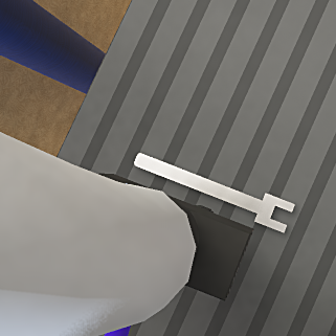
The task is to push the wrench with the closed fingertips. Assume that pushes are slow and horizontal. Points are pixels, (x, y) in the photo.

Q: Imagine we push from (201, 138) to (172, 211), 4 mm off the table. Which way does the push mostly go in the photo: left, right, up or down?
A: down

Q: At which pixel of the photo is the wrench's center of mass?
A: (220, 191)

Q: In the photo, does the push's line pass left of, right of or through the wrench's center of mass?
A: Left of it

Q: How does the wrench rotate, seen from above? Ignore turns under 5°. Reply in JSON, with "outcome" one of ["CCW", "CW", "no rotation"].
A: {"outcome": "CCW"}
